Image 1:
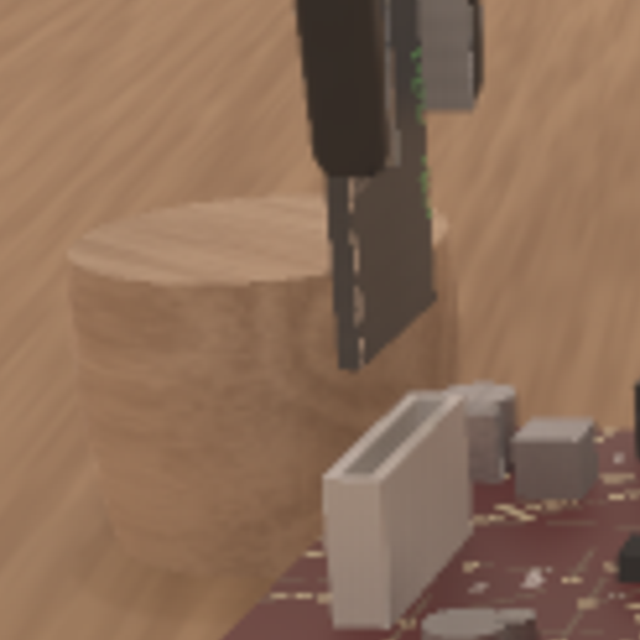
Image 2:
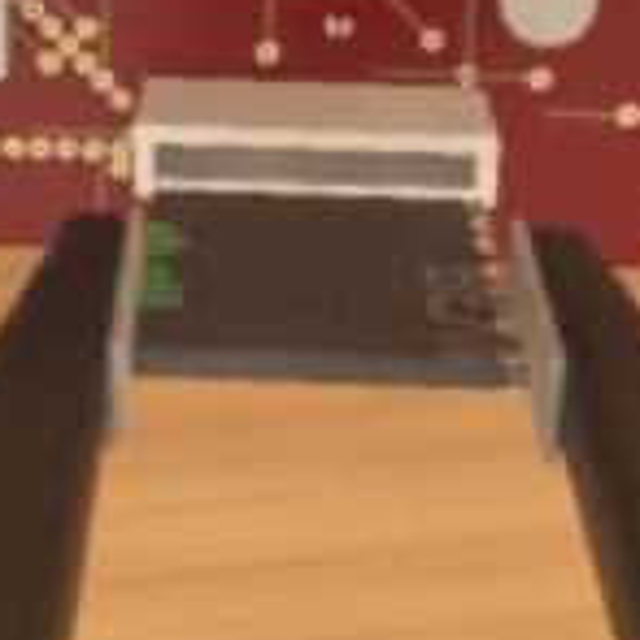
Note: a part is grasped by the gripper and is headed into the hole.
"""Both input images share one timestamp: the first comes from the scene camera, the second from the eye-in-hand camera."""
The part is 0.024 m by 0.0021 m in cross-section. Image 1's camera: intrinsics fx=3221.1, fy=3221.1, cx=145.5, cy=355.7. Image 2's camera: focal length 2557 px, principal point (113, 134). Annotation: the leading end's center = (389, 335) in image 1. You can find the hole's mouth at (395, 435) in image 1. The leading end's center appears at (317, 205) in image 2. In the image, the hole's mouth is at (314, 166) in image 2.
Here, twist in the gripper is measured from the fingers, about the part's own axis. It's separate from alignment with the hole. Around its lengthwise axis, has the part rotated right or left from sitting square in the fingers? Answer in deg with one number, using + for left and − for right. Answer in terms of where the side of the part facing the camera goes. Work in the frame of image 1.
0

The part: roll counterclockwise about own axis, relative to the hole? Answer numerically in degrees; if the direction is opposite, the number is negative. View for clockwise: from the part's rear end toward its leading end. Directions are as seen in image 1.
0

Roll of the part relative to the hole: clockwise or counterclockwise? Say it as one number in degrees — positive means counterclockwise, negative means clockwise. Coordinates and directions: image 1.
0

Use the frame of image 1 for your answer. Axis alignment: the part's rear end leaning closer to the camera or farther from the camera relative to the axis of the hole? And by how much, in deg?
0 degrees

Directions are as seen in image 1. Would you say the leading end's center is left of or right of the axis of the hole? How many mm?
0.0 mm
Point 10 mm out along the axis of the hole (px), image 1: (388, 330)
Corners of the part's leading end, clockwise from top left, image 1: (338, 371), (415, 302), (436, 303), (360, 371)
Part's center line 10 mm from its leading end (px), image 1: (382, 229)
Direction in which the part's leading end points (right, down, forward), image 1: [0.08, 0.96, 0.25]
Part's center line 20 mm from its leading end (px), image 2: (323, 301)
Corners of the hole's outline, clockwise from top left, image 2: (152, 142), (479, 153), (477, 190), (151, 179)
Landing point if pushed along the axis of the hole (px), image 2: (314, 166)
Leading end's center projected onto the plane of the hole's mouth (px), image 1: (395, 435)
